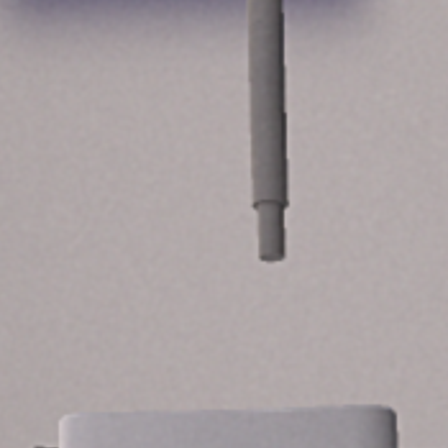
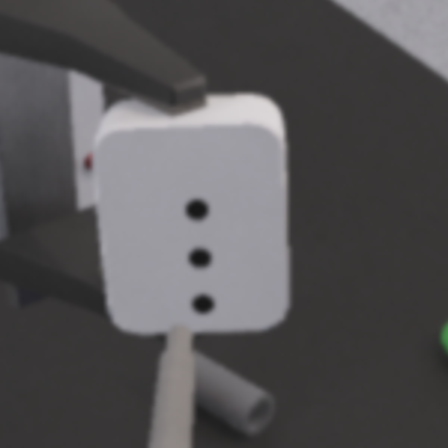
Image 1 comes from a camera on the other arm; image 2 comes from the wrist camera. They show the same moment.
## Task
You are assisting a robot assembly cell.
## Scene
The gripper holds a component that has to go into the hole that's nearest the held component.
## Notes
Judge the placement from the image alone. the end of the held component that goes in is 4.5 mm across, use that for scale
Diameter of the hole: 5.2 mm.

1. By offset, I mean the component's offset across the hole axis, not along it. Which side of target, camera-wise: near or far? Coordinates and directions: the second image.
Far.
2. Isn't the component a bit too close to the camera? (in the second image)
No
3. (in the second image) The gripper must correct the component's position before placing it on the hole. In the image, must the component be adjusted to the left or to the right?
To the right
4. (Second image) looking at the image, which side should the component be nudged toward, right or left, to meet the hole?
right
